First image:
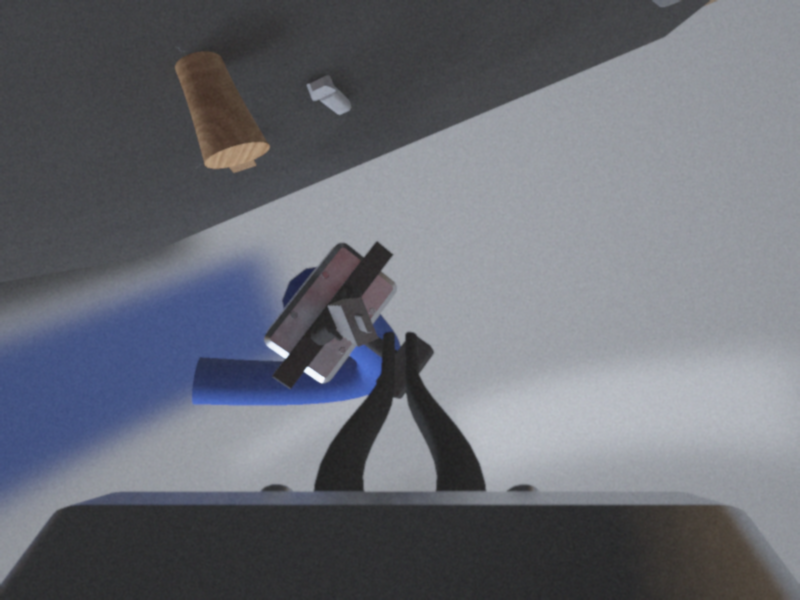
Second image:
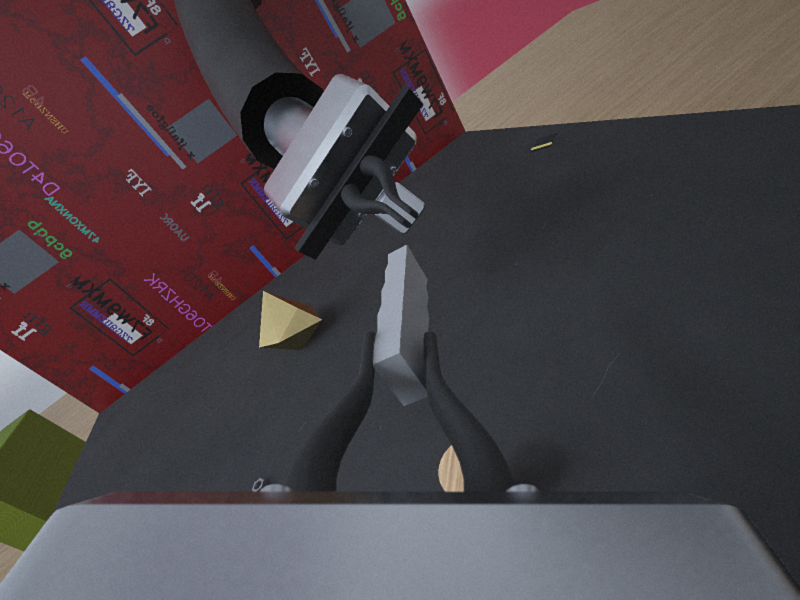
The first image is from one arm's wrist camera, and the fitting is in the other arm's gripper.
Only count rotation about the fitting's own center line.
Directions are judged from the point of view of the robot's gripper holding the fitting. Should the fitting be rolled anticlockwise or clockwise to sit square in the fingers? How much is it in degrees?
30 degrees clockwise

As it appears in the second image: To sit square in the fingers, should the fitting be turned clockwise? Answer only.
yes

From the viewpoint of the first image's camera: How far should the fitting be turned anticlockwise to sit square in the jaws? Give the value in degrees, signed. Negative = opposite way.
+30

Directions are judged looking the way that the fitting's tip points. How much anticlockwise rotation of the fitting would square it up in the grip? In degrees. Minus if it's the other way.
-30
